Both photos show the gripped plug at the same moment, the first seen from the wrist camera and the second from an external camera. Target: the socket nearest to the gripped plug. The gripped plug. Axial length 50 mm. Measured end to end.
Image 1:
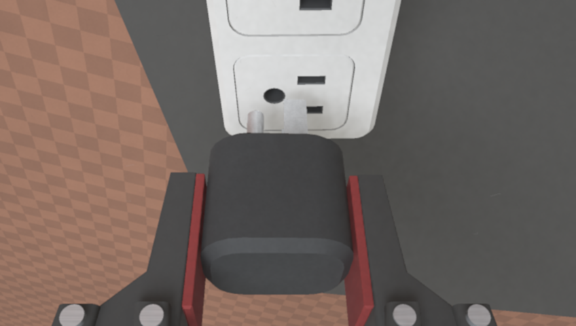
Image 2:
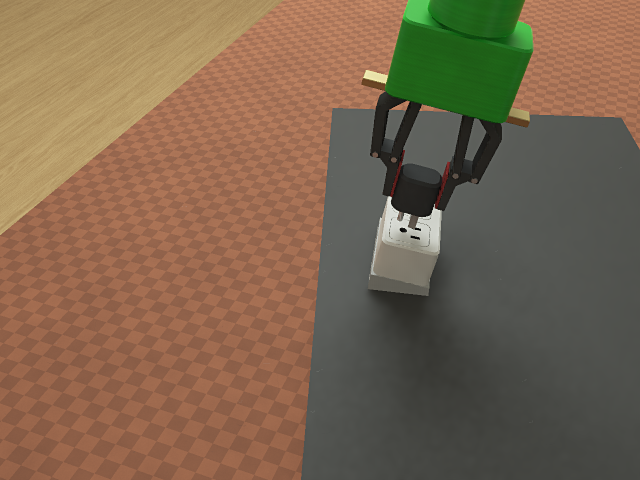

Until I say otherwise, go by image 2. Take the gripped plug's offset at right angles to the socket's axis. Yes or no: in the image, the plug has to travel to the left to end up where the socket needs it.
No
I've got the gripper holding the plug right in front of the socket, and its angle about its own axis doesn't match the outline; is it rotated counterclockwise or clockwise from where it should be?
It's rotated 3° clockwise from where it should be.
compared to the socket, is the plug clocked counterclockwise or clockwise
clockwise
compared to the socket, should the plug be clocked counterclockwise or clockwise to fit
counterclockwise
